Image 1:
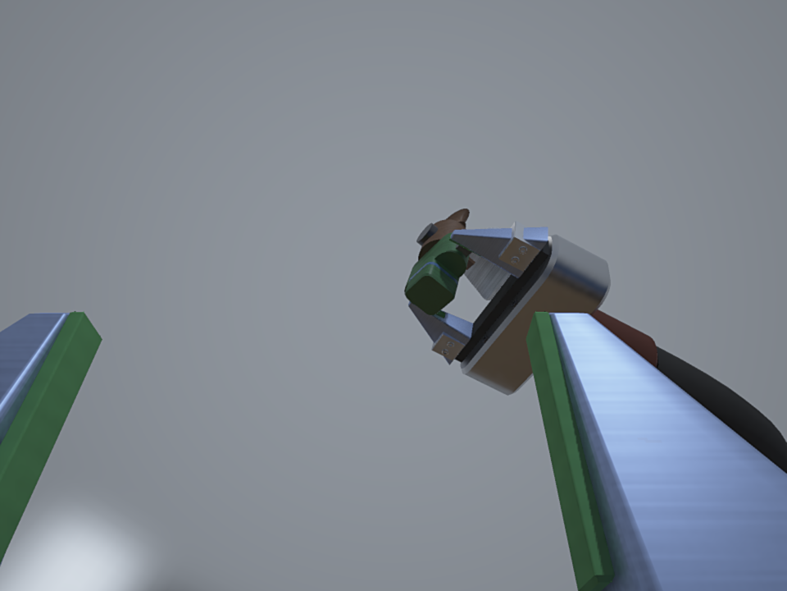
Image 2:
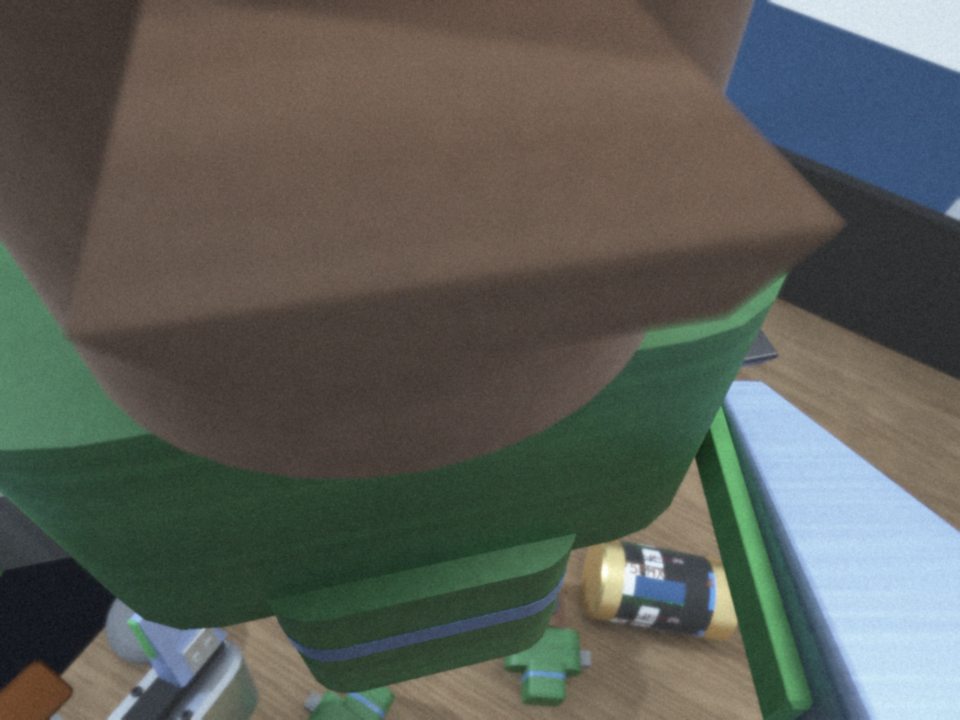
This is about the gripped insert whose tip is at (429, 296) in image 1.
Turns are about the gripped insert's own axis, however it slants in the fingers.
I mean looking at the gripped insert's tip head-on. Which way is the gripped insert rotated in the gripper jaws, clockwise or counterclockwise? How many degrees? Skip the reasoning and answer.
clockwise, 13°
